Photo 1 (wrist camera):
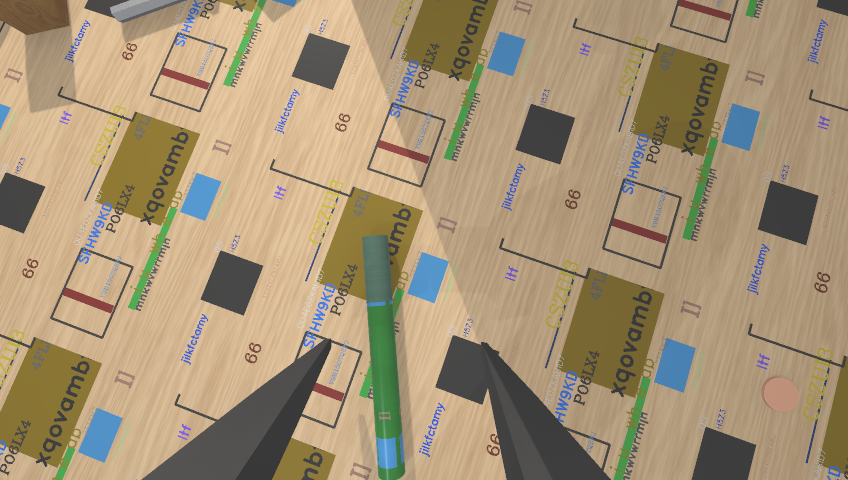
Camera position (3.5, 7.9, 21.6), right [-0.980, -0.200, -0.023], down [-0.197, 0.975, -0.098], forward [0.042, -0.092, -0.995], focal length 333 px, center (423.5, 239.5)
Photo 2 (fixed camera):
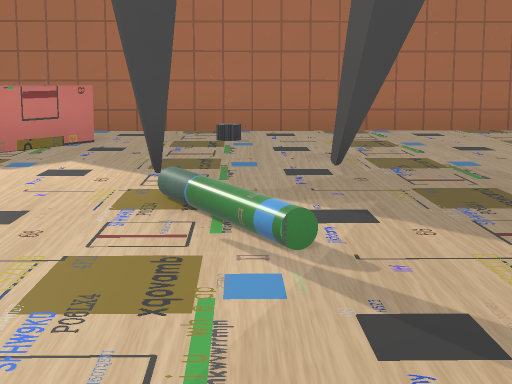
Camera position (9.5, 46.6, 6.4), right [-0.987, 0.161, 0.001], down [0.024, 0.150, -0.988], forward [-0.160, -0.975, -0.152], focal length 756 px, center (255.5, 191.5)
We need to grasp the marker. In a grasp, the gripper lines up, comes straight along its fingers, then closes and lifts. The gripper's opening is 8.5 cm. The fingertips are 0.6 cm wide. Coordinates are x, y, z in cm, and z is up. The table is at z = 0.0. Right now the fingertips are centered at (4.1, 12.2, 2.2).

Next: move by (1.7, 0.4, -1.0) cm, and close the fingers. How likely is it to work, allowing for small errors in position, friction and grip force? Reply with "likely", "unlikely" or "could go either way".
could go either way

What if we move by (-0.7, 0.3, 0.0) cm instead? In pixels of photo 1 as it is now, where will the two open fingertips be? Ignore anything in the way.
(342, 350) and (492, 353)

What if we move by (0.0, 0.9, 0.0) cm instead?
(327, 358) and (477, 361)

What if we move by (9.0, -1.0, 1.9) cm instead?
(160, 294) and (319, 297)

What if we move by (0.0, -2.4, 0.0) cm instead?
(340, 300) and (488, 303)

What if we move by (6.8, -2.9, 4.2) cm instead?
(175, 267) and (358, 270)
